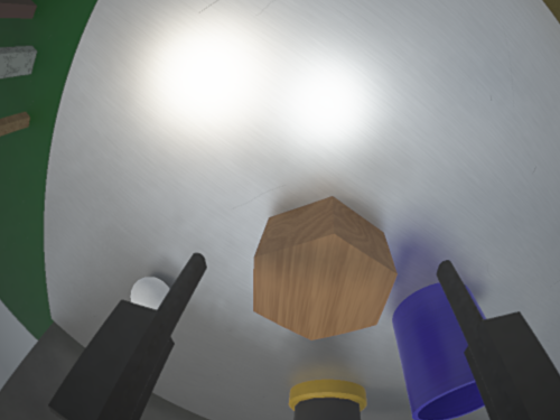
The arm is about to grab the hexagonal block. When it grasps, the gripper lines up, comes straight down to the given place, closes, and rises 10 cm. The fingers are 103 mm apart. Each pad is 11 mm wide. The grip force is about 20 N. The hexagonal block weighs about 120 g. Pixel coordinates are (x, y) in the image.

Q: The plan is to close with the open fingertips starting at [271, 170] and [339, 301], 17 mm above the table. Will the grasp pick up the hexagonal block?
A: No
